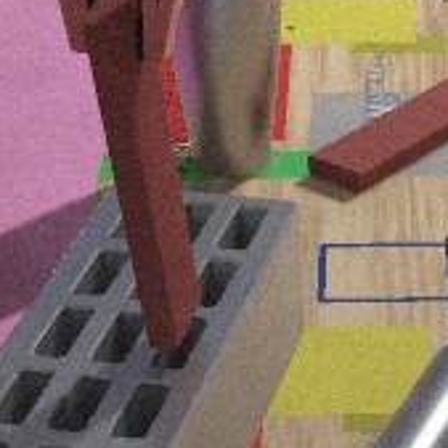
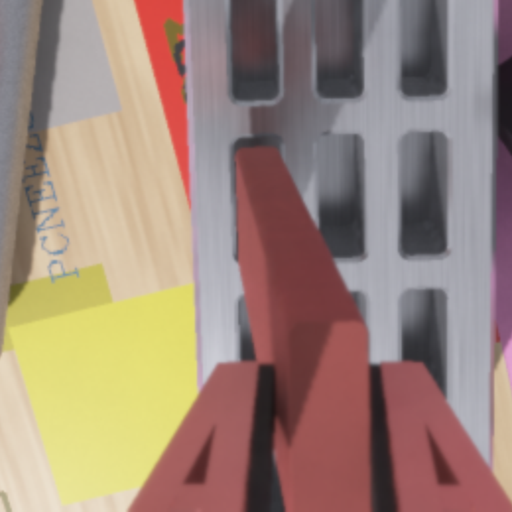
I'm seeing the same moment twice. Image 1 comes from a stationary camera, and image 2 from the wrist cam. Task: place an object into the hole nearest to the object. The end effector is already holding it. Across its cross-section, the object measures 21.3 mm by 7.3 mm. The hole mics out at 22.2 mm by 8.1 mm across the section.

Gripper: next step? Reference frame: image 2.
Tilt the object's back end 4 degrees left and 4 degrees away from the camera, pivoting on its tip. Then slide it straight in.
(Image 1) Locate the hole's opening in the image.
(177,342)
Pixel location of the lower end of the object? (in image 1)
(175,323)
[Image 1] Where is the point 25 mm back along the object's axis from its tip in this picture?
(158,233)
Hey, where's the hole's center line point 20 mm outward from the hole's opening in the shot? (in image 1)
(171,268)
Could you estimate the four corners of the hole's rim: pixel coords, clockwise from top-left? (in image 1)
(174,316), (207,319), (180,368), (147,365)
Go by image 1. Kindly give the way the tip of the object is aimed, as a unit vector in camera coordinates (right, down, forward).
[0.10, 0.77, 0.63]
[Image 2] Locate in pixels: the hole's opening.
(258,200)
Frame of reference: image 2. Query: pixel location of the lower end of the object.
(259,210)
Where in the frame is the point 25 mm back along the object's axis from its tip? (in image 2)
(272,252)
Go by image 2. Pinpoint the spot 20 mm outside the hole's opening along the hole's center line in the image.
(260,240)
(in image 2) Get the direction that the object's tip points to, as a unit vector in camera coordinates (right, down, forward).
[-0.09, -0.08, 0.99]
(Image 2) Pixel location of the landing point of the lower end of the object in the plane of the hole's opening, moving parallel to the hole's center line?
(258,200)
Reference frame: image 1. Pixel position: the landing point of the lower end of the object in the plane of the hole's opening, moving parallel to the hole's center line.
(177,342)
